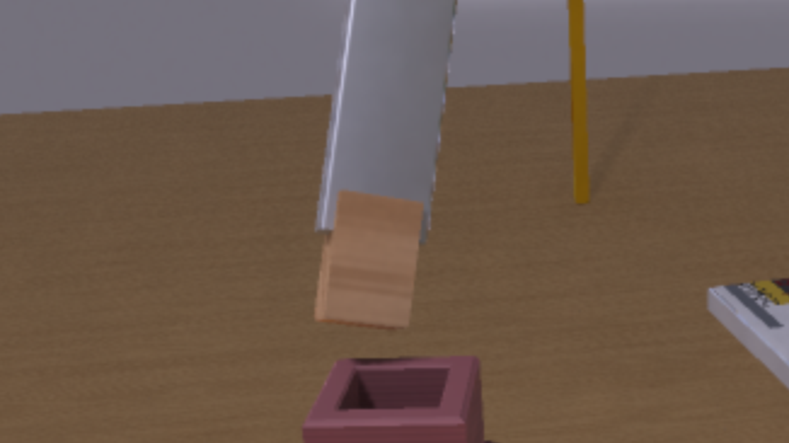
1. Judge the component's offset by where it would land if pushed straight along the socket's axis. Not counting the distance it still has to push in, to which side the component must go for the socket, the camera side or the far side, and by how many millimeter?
To the camera side, 6 mm.
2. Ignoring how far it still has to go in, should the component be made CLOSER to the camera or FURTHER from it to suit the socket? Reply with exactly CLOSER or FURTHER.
CLOSER
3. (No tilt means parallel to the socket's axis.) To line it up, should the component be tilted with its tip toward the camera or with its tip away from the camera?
Tilt it 23.6° with its tip away from the camera.
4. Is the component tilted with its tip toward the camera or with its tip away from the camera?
It's tilted 23.6° with its tip toward the camera.
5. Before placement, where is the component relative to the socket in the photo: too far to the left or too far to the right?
It's too far to the left.
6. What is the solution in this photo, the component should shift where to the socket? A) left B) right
B
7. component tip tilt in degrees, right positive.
-12.3
